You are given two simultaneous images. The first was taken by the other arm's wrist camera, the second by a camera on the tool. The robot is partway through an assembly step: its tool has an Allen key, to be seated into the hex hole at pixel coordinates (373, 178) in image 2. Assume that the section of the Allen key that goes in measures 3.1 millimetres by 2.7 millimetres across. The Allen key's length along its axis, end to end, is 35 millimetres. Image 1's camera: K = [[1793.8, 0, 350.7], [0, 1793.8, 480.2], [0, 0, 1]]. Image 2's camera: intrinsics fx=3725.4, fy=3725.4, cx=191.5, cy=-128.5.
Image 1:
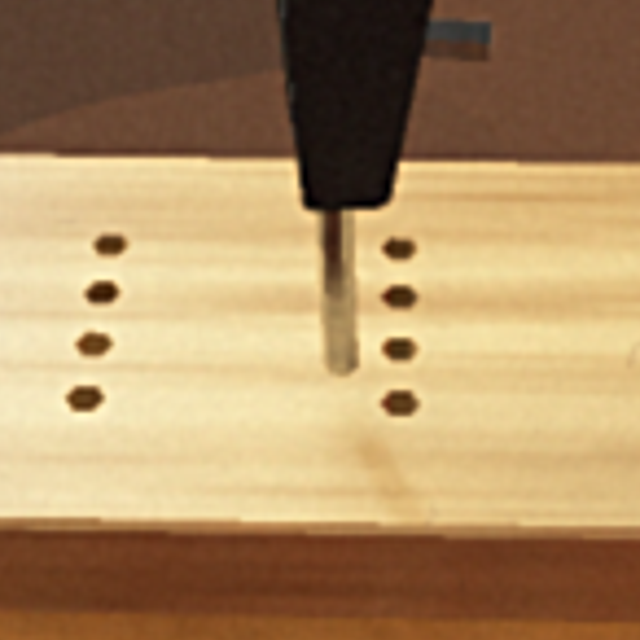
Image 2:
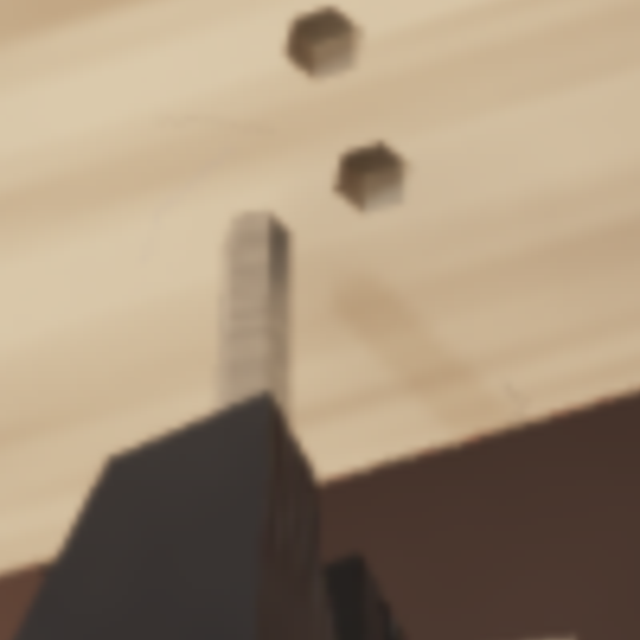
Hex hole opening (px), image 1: (400,403)
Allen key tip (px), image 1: (341,366)
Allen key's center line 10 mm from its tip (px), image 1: (337,278)
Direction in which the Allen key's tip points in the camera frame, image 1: [0.03, 0.66, 0.75]
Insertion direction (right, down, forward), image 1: [-0.01, 0.68, 0.74]
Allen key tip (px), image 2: (257,236)
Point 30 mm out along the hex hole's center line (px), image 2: (405,565)
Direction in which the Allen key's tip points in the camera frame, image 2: [0.03, -0.42, 0.91]
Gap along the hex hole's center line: 3.6 mm
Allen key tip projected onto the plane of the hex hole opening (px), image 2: (256,196)
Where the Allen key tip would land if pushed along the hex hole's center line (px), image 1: (341,396)
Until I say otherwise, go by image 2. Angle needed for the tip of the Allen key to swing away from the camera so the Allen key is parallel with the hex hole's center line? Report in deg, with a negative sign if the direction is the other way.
+1.7
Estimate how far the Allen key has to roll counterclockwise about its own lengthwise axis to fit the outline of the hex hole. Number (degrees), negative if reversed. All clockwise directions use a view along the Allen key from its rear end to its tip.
+8.0
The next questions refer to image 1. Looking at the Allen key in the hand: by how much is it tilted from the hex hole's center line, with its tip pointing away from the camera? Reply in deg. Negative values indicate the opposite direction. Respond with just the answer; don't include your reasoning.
+1.2
